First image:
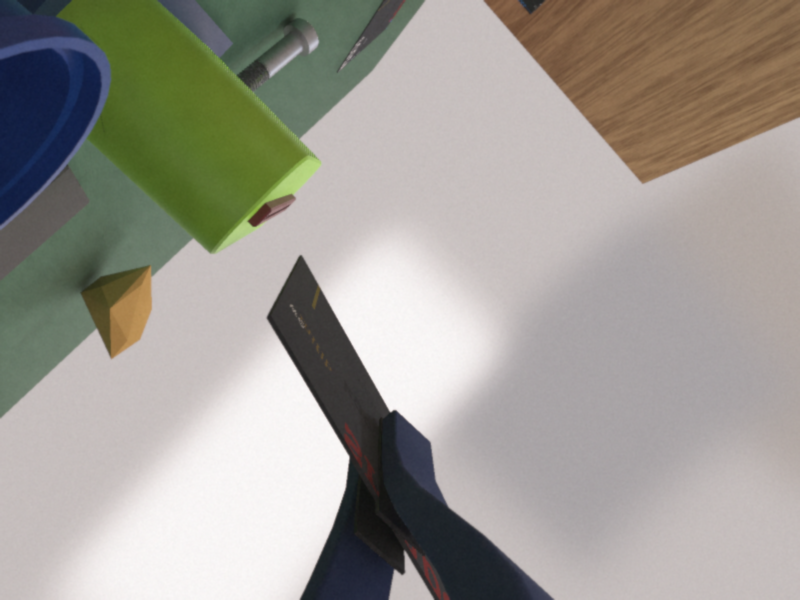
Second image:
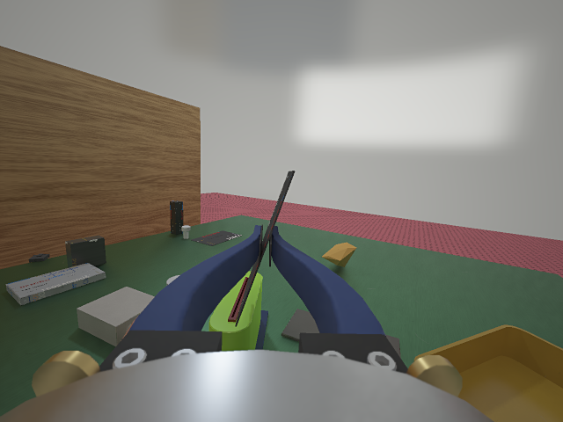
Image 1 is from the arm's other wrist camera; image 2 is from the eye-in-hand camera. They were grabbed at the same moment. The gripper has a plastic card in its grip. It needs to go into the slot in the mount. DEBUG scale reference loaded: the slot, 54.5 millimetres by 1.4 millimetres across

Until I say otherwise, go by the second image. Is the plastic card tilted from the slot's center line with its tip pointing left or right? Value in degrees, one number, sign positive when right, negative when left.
-17

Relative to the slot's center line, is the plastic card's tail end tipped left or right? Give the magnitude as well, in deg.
right, 17°

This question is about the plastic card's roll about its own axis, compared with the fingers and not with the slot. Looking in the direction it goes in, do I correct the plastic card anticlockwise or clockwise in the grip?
anticlockwise

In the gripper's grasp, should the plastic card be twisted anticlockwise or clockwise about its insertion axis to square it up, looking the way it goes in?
Anticlockwise

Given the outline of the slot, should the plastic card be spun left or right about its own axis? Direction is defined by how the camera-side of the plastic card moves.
left

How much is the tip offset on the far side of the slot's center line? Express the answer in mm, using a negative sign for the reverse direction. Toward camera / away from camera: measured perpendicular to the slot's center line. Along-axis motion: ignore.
-25.5

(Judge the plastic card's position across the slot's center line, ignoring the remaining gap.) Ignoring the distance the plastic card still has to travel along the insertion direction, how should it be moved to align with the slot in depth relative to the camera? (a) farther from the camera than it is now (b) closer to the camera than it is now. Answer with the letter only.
a
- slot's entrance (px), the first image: (279, 210)
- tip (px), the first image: (287, 279)
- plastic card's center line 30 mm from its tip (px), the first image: (358, 402)
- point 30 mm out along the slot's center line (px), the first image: (370, 299)
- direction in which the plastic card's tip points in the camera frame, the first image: [-0.46, -0.86, -0.24]
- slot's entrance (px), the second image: (241, 294)
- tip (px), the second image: (243, 299)
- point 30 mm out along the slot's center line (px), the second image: (242, 256)
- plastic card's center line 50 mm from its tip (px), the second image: (270, 227)
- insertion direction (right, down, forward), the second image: [-0.06, 0.98, 0.18]
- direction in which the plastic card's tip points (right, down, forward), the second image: [-0.35, 0.93, 0.14]
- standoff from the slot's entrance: 11.2 mm
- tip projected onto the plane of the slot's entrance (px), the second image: (242, 315)
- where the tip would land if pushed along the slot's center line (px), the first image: (245, 239)
